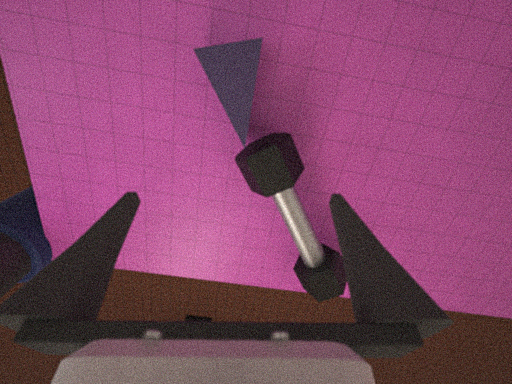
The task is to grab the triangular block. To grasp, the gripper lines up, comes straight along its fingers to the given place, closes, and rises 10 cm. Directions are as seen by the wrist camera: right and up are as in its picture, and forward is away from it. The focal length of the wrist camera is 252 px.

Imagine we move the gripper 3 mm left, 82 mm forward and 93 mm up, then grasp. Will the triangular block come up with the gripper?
Yes
